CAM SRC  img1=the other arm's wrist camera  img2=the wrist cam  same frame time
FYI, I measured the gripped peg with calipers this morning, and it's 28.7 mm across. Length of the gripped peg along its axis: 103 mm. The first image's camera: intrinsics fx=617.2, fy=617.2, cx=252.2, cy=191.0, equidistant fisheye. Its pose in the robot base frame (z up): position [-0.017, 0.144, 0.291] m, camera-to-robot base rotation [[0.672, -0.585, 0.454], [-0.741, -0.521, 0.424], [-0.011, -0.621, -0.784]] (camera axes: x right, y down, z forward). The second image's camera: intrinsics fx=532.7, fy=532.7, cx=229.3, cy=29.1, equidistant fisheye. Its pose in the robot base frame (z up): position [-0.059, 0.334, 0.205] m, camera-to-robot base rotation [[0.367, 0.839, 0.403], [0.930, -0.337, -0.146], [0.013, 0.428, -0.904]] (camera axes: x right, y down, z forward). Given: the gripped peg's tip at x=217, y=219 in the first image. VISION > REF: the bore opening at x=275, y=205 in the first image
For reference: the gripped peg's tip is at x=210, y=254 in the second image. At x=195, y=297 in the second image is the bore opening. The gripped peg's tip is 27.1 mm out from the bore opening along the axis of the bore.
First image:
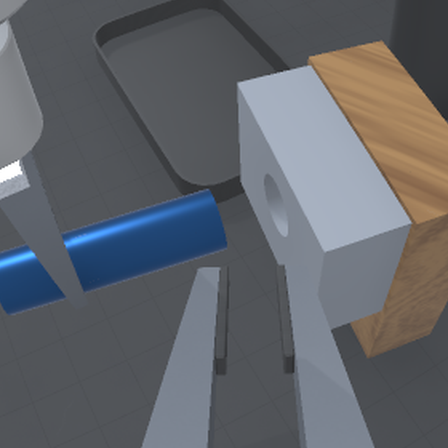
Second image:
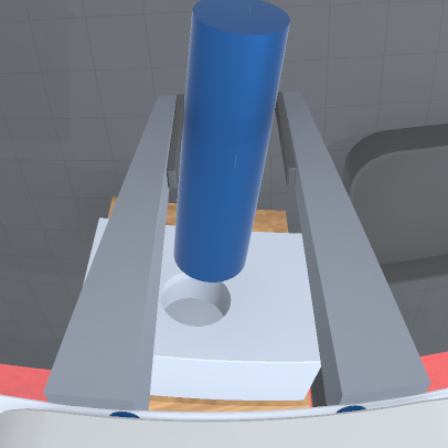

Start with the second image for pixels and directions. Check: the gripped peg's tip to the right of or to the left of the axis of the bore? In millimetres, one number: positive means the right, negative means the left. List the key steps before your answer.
Tip at x=210, y=254, bore at x=195, y=297
Gap along the axis ≈ 27.1 mm
Pushed straight in, it lands at x=204, y=293
Its miss has a component of 8.3 px to the right
Scale that way ≈ 2.35 px/mm
Offset = 8.3 / 2.35 = 3.5 mm
So: 3.5
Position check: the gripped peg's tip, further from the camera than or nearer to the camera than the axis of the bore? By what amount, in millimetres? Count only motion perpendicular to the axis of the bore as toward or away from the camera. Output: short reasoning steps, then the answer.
The second image: tip at x=210, y=254, bore at x=195, y=297
The first image: tip at x=217, y=219, bore at x=275, y=205
Let g be the gap along the axis, d the offset away from the second image's camera, and s the offset to the right in the second image
s ≈ 3.6 mm
In the second image it looks 18.0 mm out along the axis: 0.59 g + 0.81 d - 0.01 s = 18.0
In the first image it looks 27.3 mm out along the axis: 0.97 g + 0.2 d + 0.12 s = 27.3
Solving: g = 27.2 mm, d = 2.5 mm
So: 2.5 mm further
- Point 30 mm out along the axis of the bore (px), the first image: x=213, y=224
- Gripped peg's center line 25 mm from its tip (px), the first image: x=164, y=235
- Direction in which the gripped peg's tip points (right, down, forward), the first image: [0.94, -0.29, 0.19]
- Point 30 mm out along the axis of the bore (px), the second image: x=200, y=254
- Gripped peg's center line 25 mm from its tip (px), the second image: x=215, y=210
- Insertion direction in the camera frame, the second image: [-0.11, 0.90, 0.42]
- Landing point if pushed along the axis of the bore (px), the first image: x=272, y=202
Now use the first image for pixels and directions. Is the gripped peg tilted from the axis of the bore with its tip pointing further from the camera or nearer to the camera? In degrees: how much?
1° nearer
